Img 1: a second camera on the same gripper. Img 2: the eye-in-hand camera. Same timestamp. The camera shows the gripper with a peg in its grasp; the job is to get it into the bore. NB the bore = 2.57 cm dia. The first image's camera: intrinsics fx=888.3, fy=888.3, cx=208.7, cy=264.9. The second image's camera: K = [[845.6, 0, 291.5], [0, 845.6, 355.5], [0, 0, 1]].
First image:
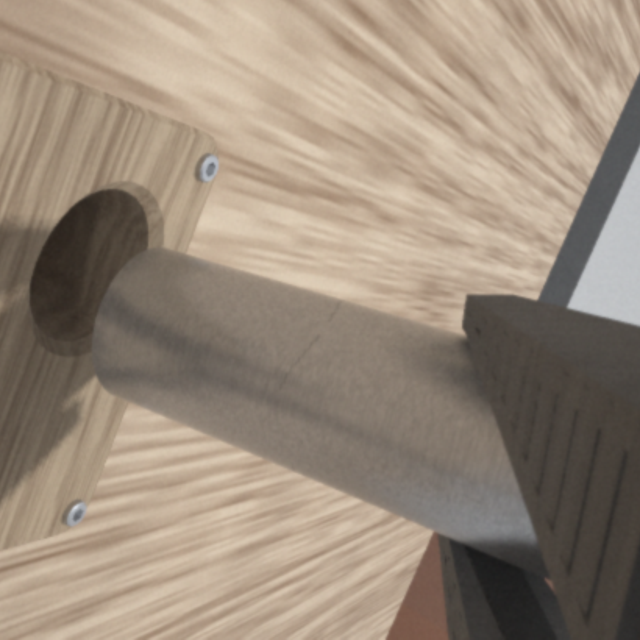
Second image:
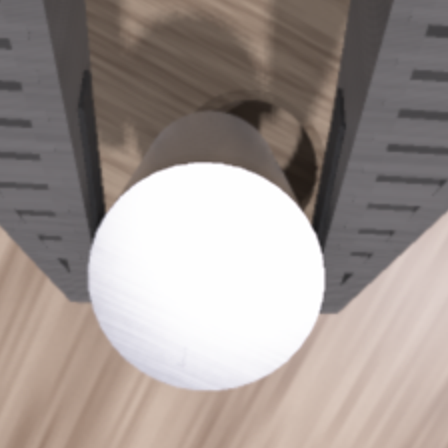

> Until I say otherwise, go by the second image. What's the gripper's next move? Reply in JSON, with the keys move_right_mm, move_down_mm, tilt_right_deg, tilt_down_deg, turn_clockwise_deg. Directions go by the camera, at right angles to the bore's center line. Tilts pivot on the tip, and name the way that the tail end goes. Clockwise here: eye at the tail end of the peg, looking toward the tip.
{"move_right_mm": 5.9, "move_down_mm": -1.0, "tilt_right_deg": -8, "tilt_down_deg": -3, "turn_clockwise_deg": 0}
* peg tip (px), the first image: [145, 323]
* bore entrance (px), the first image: [100, 271]
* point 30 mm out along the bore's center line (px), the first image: [255, 353]
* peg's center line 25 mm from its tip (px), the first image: [283, 372]
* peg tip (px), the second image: [211, 181]
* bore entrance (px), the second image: [249, 171]
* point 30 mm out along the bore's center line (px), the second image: [229, 187]
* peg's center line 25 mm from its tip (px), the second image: [210, 206]
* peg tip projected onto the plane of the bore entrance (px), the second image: [218, 176]
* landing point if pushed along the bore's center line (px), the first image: [104, 300]
